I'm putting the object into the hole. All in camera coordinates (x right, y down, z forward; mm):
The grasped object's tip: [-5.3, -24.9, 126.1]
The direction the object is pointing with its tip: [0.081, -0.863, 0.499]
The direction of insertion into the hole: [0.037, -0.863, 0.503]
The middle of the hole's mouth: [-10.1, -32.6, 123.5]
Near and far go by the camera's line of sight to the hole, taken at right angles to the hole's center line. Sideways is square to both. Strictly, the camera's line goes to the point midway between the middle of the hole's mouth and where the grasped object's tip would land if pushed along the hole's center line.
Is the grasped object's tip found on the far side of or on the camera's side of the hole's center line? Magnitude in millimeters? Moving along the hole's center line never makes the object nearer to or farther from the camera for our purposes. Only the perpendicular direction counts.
5.5 mm to the far side

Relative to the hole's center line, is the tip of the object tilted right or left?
right

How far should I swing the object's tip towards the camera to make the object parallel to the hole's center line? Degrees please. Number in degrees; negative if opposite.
0

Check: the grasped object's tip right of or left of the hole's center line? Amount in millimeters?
5.6 mm right
